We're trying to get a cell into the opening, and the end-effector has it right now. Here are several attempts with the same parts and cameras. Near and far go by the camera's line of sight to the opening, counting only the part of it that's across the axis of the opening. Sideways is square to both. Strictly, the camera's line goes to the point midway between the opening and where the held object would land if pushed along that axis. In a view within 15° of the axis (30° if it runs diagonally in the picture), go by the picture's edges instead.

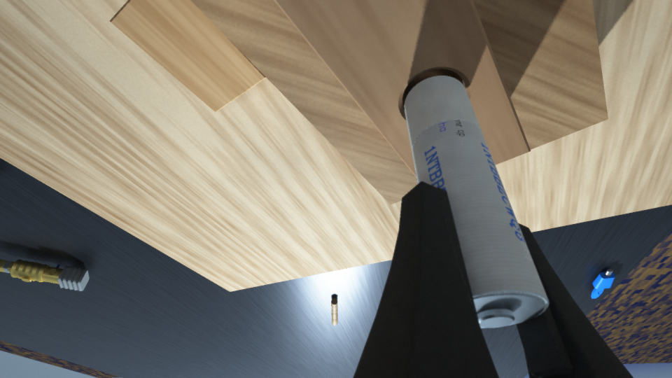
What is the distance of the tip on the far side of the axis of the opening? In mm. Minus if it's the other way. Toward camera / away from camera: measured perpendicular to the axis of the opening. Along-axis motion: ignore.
0
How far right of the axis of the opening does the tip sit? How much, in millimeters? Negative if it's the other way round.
0
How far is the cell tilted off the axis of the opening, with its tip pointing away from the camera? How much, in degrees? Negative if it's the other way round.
0
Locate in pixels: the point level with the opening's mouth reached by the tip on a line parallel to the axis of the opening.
(434, 99)
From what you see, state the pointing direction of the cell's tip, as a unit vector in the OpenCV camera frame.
[0.02, -0.77, 0.64]

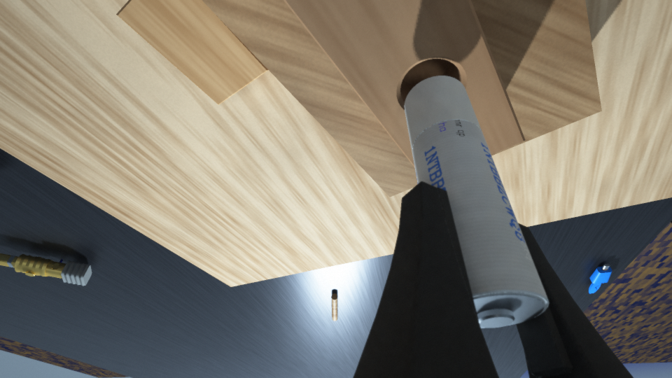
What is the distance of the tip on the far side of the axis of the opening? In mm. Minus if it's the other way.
0
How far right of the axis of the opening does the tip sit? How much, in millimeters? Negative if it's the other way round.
0
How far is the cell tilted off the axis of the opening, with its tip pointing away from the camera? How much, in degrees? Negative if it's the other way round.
0
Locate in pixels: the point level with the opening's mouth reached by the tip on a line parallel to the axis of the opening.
(431, 89)
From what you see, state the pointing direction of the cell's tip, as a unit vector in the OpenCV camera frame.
[0.02, -0.77, 0.64]

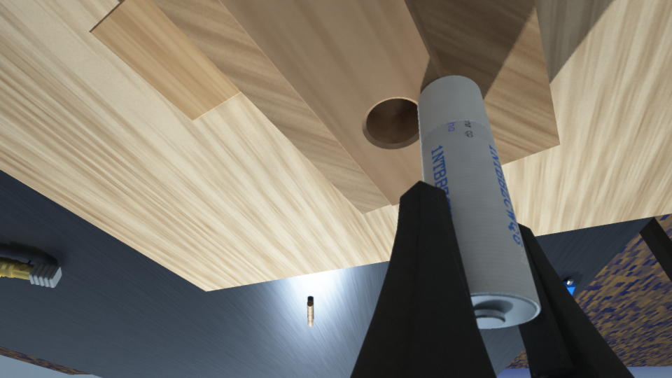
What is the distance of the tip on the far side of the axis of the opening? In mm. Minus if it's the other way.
-4
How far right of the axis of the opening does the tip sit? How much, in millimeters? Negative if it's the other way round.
14
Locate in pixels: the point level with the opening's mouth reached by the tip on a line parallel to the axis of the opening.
(447, 98)
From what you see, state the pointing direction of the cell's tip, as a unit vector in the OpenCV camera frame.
[0.10, -0.78, 0.62]

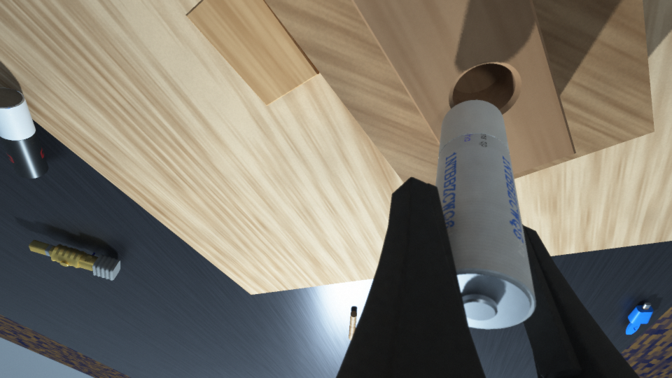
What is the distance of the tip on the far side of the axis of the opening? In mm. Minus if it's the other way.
3
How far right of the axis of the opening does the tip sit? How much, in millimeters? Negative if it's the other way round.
-5
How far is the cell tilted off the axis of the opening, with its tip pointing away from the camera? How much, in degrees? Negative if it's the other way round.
9
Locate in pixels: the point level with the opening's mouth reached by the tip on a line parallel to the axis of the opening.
(467, 110)
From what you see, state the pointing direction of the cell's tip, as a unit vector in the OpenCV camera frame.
[0.27, -0.64, 0.72]

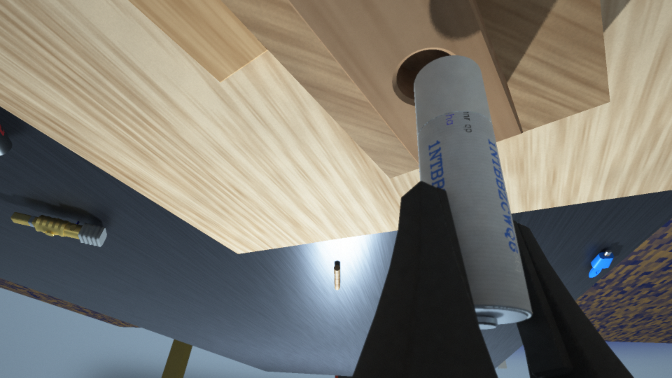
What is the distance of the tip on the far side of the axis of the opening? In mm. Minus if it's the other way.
-3
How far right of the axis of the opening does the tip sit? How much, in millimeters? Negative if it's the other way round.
4
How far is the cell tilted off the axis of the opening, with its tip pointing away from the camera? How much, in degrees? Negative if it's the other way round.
-4
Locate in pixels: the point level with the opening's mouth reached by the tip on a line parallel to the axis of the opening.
(443, 64)
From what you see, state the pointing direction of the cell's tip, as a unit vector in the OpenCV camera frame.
[0.07, -0.87, 0.49]

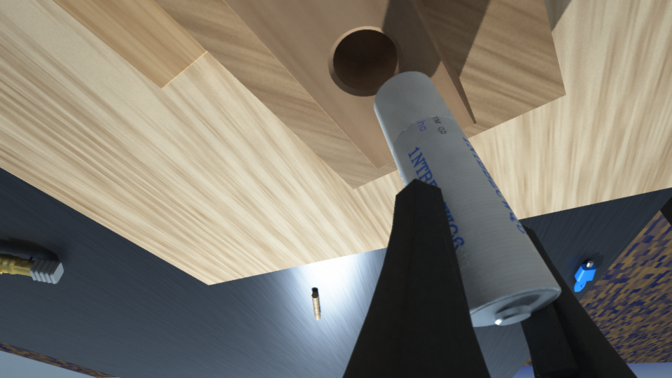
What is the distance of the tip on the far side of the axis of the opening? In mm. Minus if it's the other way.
8
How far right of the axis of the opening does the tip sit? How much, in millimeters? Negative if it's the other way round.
8
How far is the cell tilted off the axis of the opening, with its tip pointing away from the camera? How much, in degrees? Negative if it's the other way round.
-4
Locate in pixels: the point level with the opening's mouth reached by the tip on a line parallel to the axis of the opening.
(401, 88)
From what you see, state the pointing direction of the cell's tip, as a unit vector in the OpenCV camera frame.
[-0.18, -0.77, 0.61]

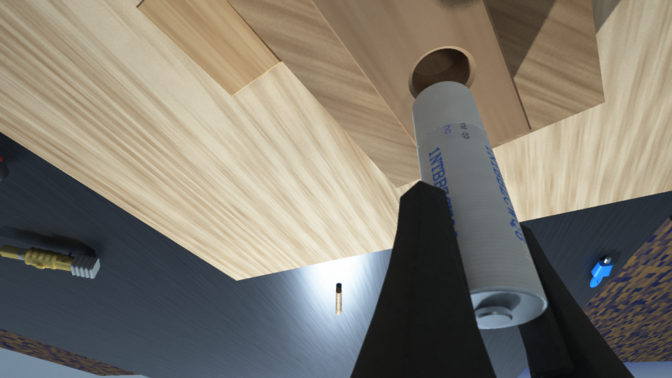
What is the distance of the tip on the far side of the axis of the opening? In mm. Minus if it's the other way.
1
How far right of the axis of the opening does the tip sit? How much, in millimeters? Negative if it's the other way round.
-2
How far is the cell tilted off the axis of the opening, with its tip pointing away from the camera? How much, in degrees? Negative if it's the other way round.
3
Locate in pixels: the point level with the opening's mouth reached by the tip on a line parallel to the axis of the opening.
(435, 82)
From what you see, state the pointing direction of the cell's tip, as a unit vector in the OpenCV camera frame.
[0.07, -0.74, 0.66]

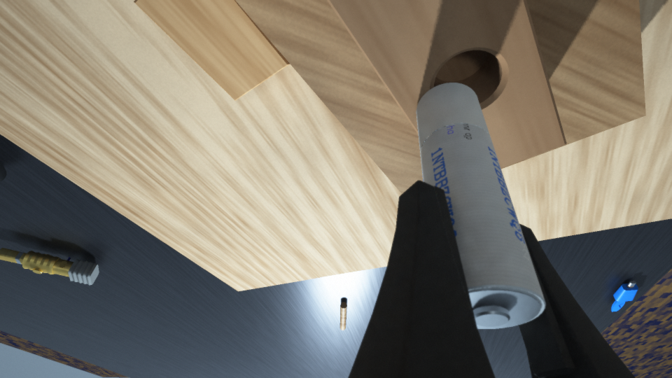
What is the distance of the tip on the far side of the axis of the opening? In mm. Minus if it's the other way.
4
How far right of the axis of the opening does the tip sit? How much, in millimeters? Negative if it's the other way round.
-6
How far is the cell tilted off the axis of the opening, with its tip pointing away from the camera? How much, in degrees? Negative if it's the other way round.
2
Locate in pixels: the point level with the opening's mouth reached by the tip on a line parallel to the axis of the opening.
(446, 107)
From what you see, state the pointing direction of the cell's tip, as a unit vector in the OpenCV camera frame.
[0.10, -0.74, 0.67]
